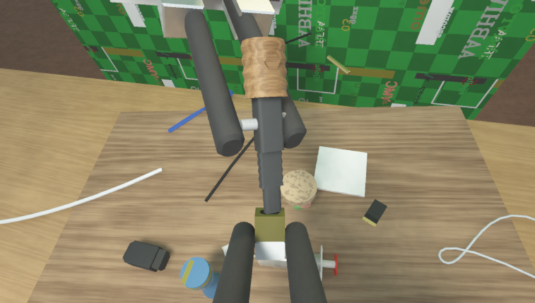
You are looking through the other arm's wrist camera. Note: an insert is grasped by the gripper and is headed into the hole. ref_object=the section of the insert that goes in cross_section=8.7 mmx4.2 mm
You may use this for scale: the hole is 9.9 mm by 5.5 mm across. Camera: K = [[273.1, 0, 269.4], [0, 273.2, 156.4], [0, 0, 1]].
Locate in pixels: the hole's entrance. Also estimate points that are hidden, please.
(269,211)
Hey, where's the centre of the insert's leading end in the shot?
(272,211)
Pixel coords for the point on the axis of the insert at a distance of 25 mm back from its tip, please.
(269,159)
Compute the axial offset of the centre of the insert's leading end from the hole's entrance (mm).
2.9
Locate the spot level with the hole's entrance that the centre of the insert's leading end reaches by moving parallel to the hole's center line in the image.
(272,216)
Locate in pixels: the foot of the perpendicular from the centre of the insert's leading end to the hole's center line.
(269,206)
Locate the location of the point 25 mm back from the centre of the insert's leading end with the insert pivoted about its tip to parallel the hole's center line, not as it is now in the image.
(272,159)
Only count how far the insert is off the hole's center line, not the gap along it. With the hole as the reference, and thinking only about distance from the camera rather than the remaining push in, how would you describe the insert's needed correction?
Further from the camera
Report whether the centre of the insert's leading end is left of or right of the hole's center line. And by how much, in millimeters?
1.4 mm right
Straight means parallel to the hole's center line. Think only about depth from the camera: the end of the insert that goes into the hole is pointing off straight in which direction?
Toward the camera
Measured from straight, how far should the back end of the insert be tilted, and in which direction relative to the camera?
3.6°, toward the camera
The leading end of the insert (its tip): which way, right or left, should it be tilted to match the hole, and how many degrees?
Left, 3.3°
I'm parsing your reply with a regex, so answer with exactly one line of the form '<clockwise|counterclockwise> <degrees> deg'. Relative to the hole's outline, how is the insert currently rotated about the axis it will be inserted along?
counterclockwise 23.4 deg
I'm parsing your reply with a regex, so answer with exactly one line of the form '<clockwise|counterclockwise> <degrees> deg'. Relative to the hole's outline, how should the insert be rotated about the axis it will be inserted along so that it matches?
clockwise 23.4 deg
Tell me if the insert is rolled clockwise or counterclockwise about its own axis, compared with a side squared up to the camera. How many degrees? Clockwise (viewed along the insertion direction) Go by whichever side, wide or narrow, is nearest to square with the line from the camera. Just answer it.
22.7 degrees counterclockwise
